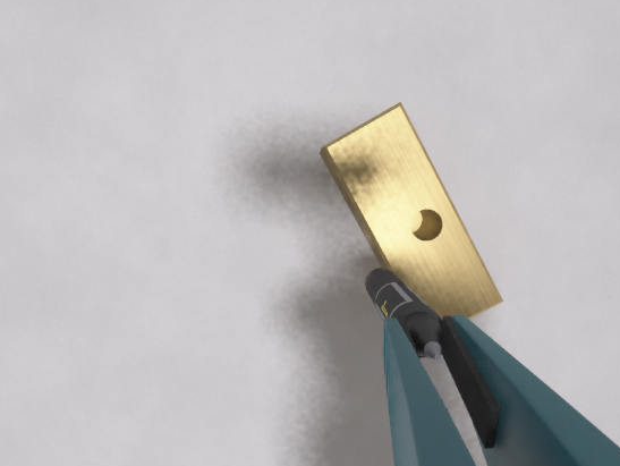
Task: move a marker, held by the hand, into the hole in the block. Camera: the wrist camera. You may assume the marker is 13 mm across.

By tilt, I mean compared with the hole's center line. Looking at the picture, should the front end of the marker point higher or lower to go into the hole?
higher
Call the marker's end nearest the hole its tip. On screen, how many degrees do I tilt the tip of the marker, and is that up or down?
2°, up
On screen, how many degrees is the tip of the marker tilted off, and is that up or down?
2°, down
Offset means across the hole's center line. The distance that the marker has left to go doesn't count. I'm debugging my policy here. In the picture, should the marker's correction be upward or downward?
Upward
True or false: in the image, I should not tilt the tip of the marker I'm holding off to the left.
False
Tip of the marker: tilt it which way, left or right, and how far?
2° to the left
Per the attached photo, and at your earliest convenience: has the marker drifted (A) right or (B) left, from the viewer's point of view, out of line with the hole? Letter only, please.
B
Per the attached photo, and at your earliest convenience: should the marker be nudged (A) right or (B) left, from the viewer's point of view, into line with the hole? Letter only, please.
A
